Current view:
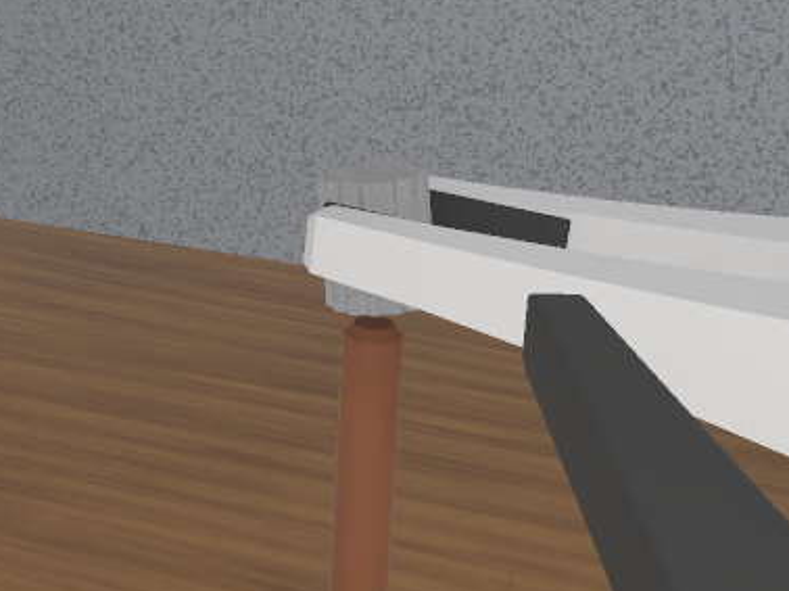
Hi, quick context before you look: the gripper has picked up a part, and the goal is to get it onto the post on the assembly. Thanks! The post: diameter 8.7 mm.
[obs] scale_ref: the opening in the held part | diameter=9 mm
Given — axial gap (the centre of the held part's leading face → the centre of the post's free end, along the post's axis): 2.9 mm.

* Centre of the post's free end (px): (373, 322)
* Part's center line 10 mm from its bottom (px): (375, 230)
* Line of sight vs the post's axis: 69 degrees
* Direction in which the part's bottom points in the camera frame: [0.08, 0.98, 0.19]
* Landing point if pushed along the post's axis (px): (379, 318)
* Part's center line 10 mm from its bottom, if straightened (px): (384, 231)
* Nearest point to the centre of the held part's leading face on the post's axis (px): (375, 303)
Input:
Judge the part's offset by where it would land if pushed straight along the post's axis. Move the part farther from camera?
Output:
No
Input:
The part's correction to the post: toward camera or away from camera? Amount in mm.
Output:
Toward camera, 2 mm.
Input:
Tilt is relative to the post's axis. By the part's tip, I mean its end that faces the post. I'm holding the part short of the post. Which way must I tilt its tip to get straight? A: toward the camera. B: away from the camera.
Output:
B
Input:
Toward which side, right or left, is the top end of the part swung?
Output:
left
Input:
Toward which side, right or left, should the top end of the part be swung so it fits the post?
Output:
right
